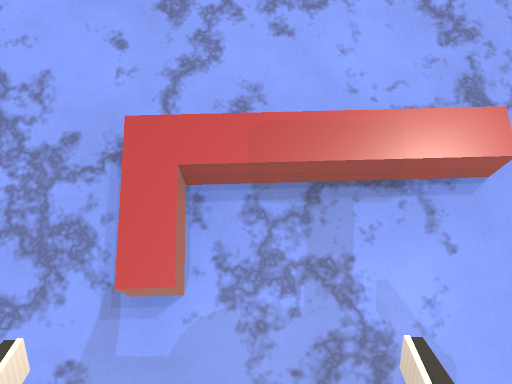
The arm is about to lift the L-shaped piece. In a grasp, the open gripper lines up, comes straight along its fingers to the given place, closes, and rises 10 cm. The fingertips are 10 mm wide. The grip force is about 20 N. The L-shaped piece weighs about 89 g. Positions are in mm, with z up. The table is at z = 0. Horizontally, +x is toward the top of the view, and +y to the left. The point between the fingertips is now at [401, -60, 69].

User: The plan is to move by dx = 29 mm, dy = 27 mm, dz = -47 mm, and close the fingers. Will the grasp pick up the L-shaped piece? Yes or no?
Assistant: Yes
